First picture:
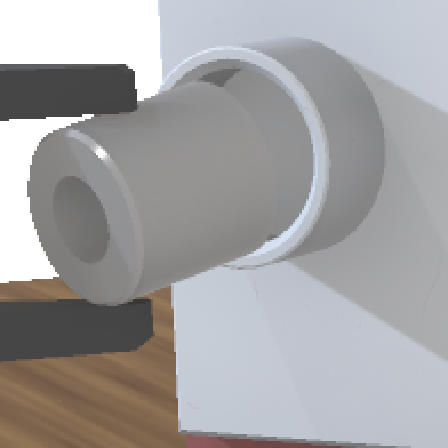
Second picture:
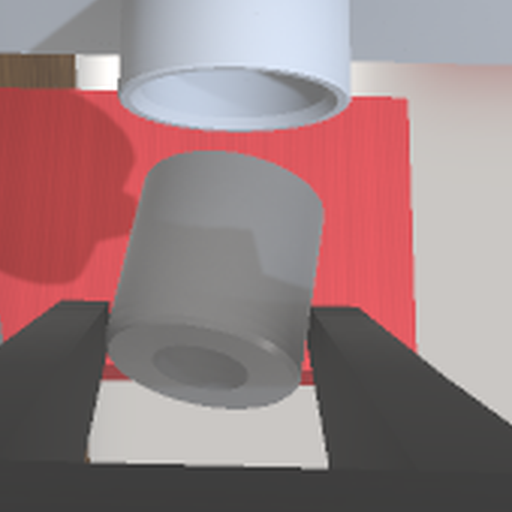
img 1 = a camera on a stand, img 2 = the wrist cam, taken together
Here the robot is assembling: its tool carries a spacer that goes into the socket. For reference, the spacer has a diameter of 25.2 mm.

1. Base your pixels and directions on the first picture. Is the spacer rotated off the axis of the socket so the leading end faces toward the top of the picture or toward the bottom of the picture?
up
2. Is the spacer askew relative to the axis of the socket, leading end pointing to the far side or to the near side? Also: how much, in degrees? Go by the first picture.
20° to the near side
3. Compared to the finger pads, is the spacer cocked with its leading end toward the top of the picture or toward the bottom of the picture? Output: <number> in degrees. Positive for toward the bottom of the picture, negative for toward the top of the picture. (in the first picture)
-9
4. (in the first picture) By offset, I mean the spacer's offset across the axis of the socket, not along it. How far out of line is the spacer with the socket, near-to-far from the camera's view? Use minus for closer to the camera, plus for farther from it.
-5.6 mm
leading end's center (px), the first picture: [217, 169]
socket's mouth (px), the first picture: [232, 158]
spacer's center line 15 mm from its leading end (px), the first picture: [134, 200]
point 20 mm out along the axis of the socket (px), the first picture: [155, 176]
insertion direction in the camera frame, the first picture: [0.56, -0.24, 0.80]
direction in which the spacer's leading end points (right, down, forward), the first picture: [0.77, -0.36, 0.52]
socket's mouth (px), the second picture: [233, 102]
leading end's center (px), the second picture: [232, 202]
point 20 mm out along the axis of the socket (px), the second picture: [232, 248]
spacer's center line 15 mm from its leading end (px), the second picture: [213, 300]
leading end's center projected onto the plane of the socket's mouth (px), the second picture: [233, 113]
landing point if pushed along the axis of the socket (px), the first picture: [266, 158]
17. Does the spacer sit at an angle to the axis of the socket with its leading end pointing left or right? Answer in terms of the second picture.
right
